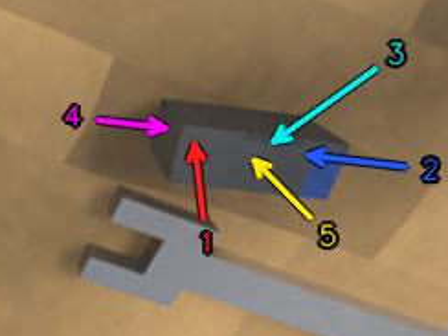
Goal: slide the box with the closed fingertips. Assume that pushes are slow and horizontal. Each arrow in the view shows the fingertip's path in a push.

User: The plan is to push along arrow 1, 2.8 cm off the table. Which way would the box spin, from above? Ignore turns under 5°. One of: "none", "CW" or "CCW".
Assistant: CW
